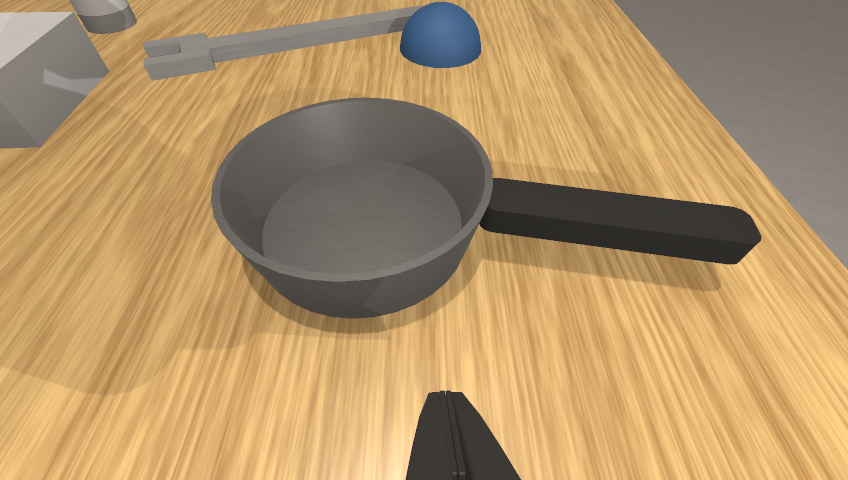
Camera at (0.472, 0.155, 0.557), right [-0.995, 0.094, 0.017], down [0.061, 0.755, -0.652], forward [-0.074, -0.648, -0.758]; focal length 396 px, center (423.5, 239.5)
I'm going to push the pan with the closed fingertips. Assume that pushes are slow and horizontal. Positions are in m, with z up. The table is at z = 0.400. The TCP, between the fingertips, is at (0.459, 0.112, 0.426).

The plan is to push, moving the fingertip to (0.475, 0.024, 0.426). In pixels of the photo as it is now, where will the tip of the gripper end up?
(385, 209)

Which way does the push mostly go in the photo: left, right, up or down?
up

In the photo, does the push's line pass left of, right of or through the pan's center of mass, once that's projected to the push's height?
Through it

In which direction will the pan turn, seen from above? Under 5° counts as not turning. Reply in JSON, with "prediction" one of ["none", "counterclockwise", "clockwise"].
{"prediction": "none"}

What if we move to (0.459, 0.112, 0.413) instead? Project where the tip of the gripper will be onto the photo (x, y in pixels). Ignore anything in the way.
(442, 412)

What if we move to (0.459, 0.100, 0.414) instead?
(438, 376)

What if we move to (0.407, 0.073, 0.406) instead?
(548, 314)

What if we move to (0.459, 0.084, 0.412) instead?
(433, 340)

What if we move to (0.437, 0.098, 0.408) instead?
(494, 372)

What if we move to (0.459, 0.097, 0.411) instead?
(437, 372)
